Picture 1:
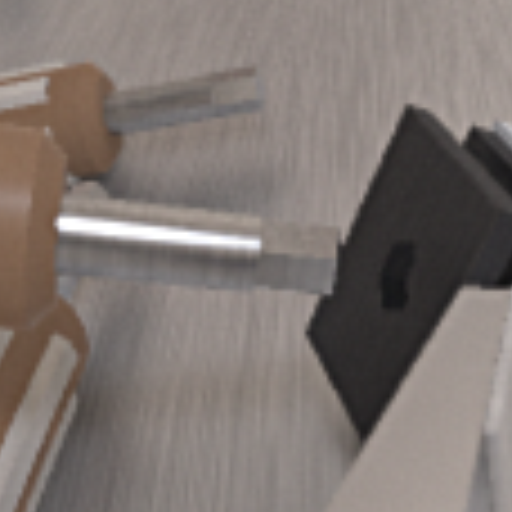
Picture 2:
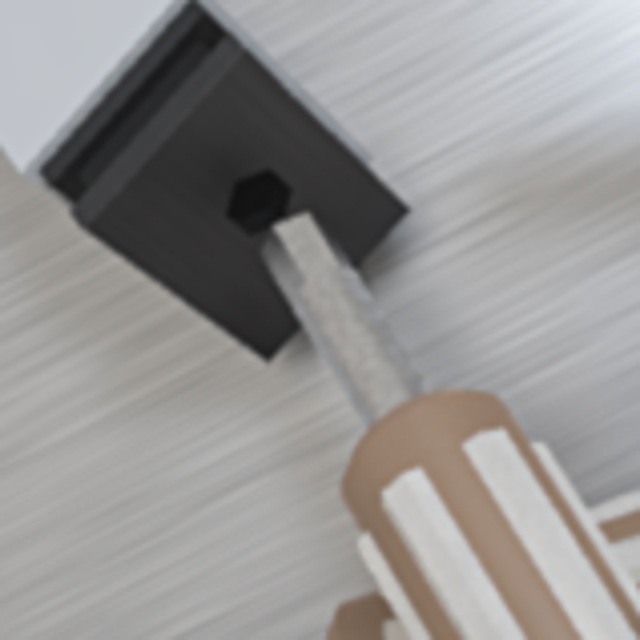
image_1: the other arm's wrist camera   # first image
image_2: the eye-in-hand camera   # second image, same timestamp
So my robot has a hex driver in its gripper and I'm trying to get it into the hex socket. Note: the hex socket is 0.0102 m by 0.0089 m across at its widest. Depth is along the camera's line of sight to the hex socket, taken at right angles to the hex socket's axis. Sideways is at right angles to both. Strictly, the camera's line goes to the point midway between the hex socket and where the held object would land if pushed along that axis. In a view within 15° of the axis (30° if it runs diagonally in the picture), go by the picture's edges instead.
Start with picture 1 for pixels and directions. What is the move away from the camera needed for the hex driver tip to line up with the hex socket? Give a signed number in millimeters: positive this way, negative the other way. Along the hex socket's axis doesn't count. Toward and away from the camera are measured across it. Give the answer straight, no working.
0

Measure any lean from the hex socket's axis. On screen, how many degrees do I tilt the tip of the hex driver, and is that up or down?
7°, down

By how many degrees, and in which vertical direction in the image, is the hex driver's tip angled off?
7° up

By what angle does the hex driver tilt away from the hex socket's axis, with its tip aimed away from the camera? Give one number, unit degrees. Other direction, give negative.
-15

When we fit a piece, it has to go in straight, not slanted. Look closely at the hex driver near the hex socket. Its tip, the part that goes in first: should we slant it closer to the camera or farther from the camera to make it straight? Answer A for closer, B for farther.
B
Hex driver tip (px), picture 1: (334, 261)
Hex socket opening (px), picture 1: (398, 276)
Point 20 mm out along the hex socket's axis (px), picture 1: (257, 244)
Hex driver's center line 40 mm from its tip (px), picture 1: (11, 227)
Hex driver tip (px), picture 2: (291, 236)
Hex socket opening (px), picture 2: (259, 202)
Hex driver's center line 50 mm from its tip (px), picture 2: (476, 537)
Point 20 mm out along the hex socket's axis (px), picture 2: (328, 279)
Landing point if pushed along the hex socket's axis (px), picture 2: (259, 201)
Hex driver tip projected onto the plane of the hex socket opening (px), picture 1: (399, 276)
